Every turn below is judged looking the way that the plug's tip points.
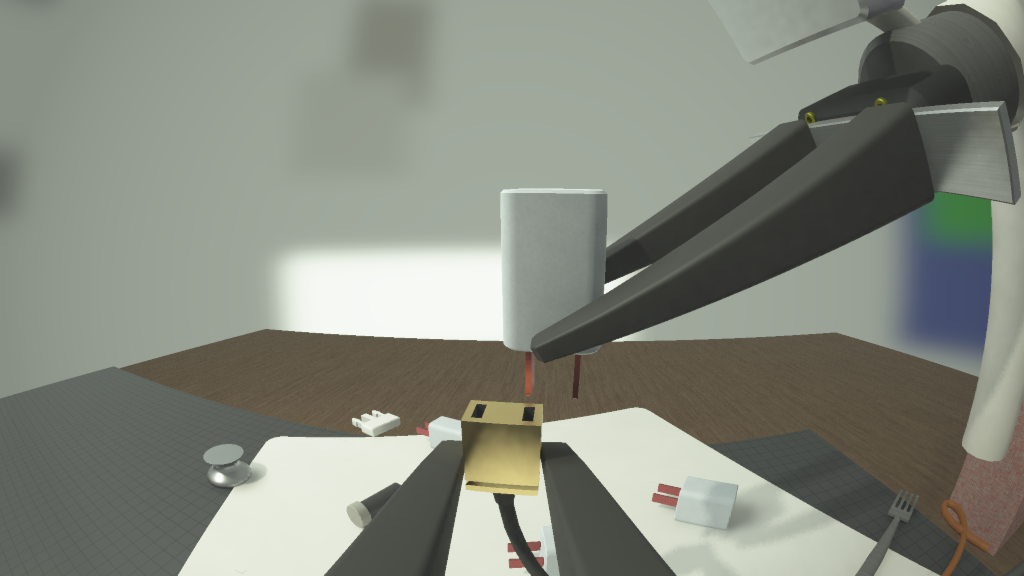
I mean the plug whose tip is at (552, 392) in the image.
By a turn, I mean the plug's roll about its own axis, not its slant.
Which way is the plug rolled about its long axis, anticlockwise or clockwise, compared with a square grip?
clockwise
